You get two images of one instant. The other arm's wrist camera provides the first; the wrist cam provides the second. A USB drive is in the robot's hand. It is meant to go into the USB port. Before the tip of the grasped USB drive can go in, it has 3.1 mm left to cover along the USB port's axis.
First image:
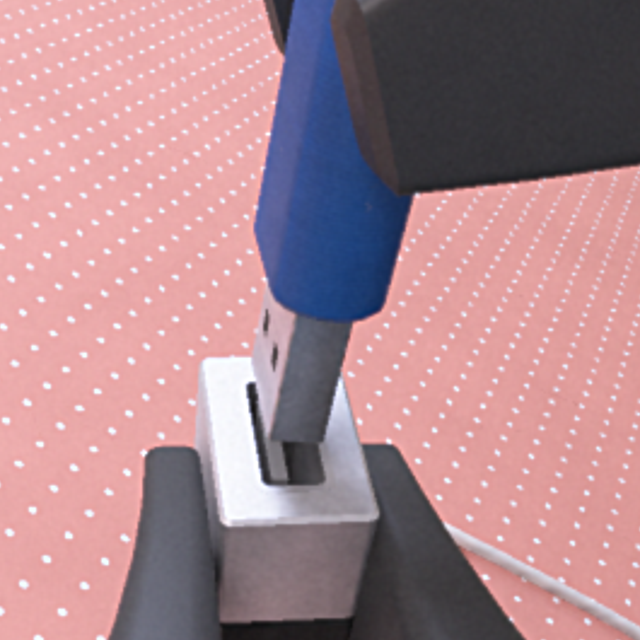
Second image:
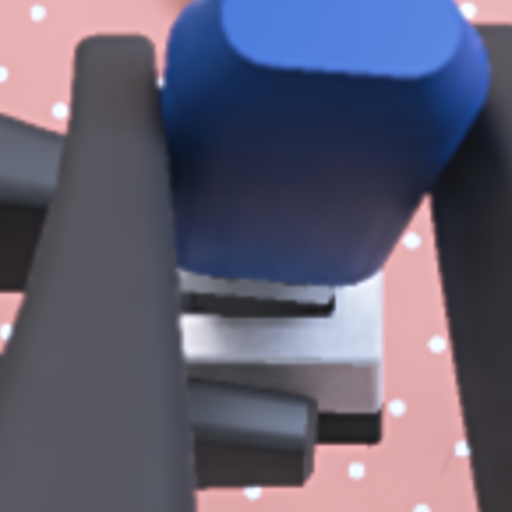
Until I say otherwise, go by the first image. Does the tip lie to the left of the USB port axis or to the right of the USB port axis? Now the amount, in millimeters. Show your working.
Tip at (285, 402), USB port at (283, 431)
Gap along the axis ≈ 3.1 mm
Pushed straight in, it lands at (281, 429)
Its miss has a component of 2.6 px to the left
Scale that way ≈ 11.97 px/mm
Offset = 2.6 / 11.97 = 0.2 mm
So: 0.2 mm left

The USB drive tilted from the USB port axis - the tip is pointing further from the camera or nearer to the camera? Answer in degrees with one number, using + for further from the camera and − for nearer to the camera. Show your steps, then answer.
If it were straight, the USB drive would be seen about 48° from end-on
It's seen about 59° from end-on
Its tail end leans 59 - 48 = 11° further from the camera, so its tip points nearer to the camera
So: -11

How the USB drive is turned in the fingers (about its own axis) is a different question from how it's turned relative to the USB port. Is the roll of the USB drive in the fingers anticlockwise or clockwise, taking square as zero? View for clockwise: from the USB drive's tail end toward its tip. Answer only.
clockwise

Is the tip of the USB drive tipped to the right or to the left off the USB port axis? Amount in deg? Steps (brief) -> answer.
Tip at (285, 402)
20 mm back along its center line: (337, 167)
If it were straight, that would be at (313, 188)
The difference has a component of 21.0 px to the right
At about 14.34 px/mm, that's 21.0 / 14.34 = 1.5 mm
Its tail end leans asin(1.5 / 20) = 4° that way, so its tip points to the left
So: 4° left

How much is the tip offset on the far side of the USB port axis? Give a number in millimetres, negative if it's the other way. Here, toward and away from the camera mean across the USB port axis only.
0.2

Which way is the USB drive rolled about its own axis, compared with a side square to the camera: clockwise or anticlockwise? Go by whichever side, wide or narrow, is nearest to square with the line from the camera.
anticlockwise
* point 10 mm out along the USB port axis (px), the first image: (296, 338)
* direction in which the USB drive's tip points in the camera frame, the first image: [-0.09, 0.78, 0.62]
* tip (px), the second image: (255, 270)
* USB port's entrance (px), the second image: (255, 287)
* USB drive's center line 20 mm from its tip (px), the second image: (281, 194)
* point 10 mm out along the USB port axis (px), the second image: (246, 239)
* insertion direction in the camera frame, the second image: [0.19, 0.42, 0.89]
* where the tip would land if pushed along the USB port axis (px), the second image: (258, 285)

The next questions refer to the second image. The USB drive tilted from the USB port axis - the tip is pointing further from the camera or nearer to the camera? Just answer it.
further

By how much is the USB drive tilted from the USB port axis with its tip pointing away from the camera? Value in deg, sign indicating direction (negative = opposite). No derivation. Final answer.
8

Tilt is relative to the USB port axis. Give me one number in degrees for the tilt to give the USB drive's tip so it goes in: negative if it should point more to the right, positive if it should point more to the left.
-8°

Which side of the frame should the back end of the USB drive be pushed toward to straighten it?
Left
